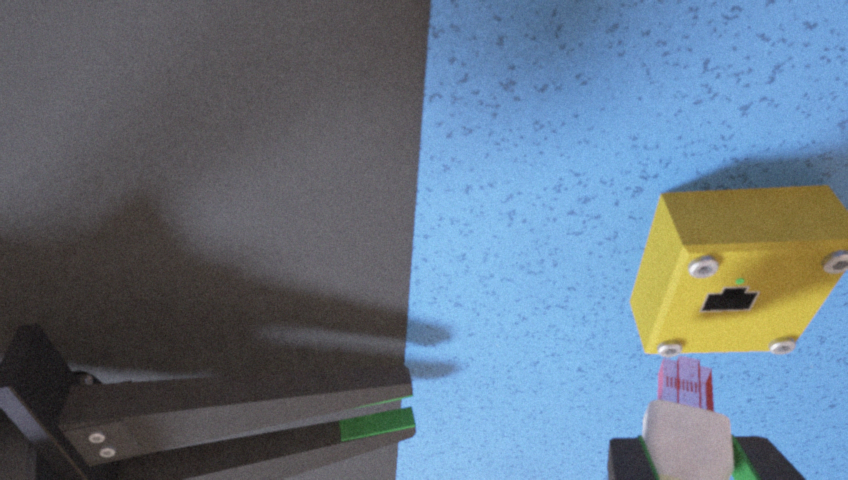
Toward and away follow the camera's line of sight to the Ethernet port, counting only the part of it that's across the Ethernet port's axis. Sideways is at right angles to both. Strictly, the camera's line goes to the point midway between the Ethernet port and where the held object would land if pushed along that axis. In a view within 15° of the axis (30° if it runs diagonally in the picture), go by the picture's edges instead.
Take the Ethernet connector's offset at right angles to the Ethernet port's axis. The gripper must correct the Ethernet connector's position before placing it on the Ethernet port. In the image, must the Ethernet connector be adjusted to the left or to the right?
To the right

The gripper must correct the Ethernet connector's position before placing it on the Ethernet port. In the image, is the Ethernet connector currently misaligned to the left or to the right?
To the left

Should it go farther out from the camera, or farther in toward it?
Farther in toward the camera, 5.0 mm.

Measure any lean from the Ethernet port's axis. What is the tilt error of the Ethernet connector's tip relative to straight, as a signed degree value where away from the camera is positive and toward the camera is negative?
+13°

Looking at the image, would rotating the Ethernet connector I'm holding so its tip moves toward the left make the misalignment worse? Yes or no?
No
